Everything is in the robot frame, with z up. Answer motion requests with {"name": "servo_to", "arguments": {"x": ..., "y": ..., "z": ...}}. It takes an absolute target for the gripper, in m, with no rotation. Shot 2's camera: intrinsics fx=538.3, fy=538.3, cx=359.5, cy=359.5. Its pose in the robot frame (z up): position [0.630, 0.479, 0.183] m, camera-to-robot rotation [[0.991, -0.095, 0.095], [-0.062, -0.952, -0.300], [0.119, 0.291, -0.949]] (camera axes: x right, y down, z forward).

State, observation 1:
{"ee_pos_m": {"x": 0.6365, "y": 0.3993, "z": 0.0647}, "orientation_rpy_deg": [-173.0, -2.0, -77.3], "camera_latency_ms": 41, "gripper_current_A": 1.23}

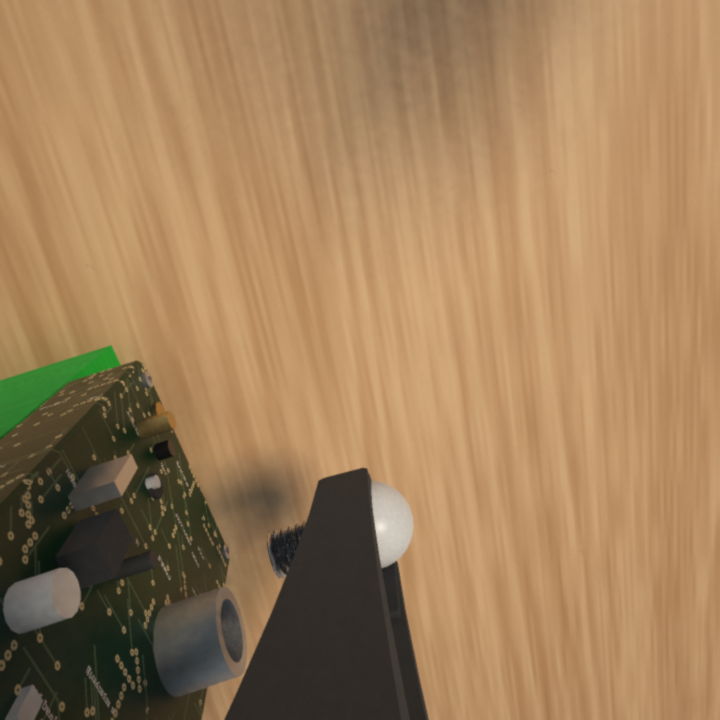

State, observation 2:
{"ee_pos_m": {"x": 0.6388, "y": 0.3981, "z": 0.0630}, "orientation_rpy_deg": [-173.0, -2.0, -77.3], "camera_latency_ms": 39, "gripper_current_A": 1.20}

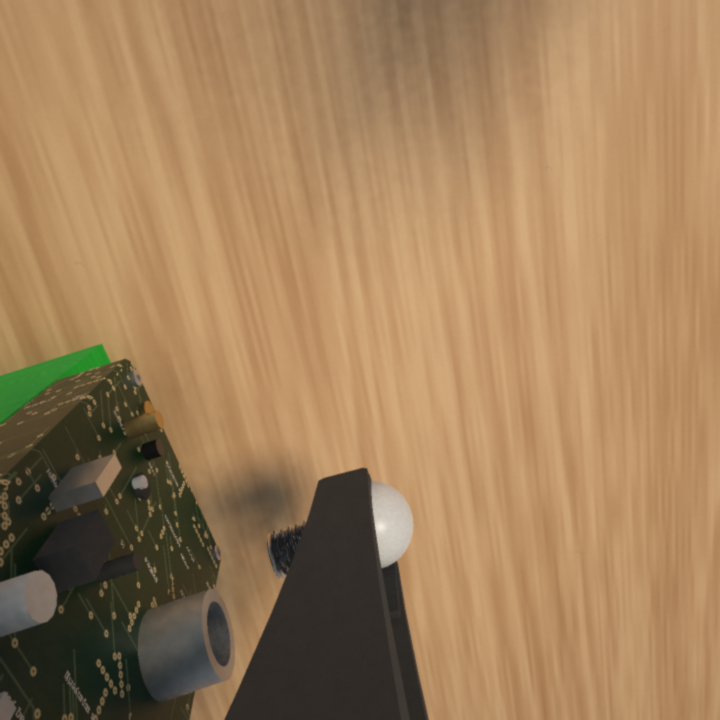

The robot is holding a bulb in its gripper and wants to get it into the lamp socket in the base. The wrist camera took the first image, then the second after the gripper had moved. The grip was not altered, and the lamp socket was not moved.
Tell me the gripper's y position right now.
0.3981 m
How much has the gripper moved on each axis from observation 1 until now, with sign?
{"x": 0.0023, "y": -0.0012, "z": -0.0017}
